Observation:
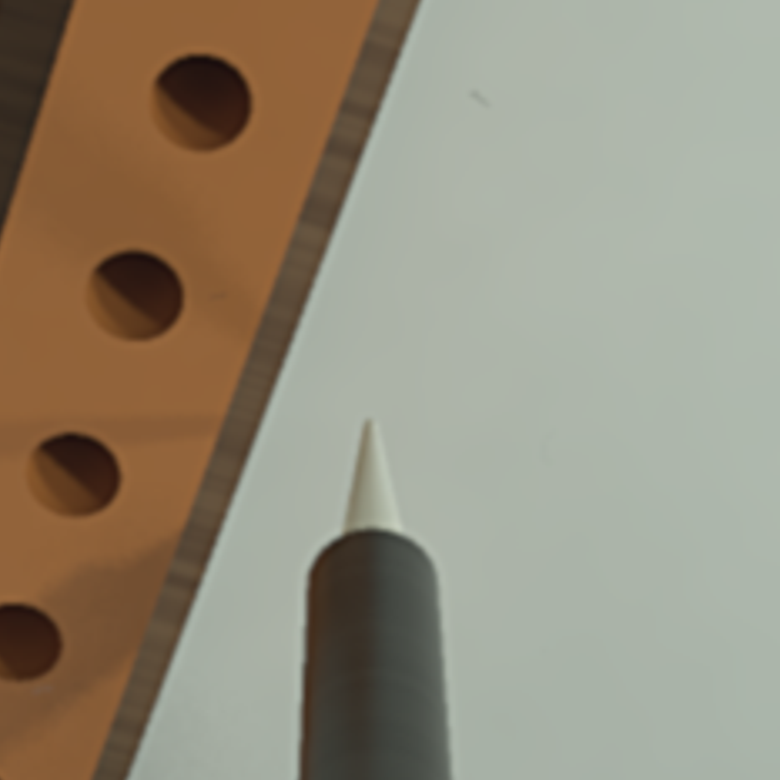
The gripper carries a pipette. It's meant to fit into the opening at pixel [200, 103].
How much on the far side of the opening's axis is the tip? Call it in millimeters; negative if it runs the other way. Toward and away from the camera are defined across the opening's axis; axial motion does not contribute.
23.9
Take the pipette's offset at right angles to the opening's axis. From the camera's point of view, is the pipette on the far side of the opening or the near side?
The far side
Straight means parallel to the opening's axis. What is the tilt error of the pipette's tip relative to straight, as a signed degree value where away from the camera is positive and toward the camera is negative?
+3.0°
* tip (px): (370, 425)
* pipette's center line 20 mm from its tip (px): (371, 542)
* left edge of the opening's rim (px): (149, 100)
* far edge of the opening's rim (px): (199, 152)
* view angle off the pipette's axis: 23.1°
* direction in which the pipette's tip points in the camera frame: [0.06, -0.37, 0.93]
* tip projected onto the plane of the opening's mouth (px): (369, 413)
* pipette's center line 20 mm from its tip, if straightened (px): (373, 556)
